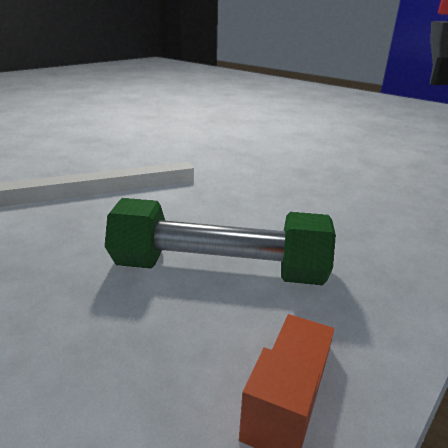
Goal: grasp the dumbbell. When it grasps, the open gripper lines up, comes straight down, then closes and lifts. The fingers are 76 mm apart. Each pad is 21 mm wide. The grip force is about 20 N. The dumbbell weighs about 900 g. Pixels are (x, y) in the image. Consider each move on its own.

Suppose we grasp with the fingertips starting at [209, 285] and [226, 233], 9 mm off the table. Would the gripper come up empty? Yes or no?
No

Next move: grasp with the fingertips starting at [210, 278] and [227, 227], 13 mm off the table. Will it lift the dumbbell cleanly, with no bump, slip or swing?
Yes.
